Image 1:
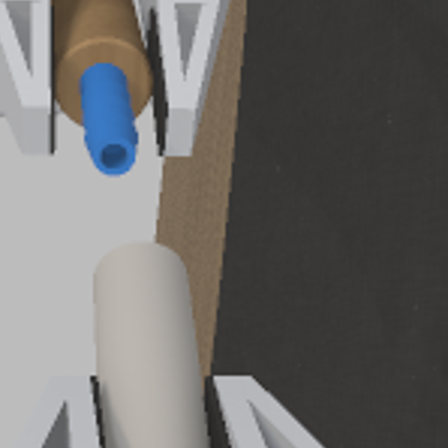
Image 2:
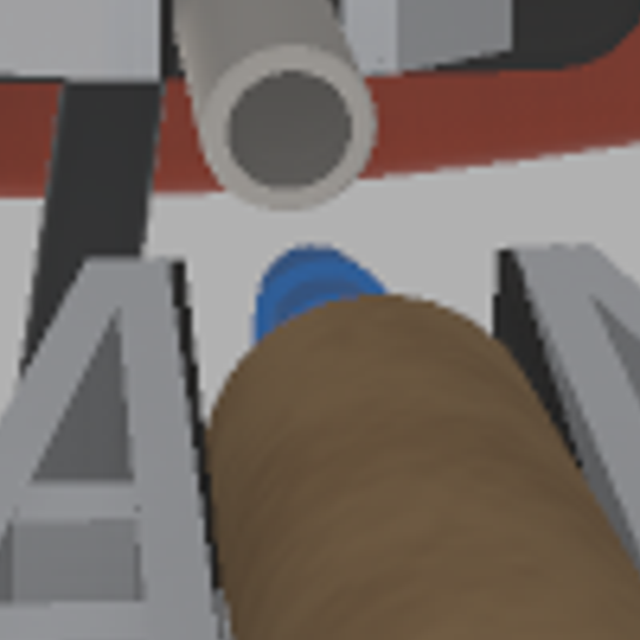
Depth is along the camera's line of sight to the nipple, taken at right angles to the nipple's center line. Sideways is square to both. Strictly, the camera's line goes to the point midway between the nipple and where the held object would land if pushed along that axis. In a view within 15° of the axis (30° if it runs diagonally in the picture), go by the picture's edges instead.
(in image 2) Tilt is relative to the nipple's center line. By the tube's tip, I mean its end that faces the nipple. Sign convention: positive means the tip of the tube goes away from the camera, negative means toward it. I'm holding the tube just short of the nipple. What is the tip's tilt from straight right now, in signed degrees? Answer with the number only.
7

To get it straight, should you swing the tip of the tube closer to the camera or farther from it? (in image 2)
closer

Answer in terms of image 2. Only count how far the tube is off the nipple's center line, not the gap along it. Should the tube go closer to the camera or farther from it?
Farther

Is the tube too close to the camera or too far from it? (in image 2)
Too close

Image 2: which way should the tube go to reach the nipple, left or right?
left

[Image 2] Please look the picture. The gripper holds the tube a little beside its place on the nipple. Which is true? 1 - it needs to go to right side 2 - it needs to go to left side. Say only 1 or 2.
2
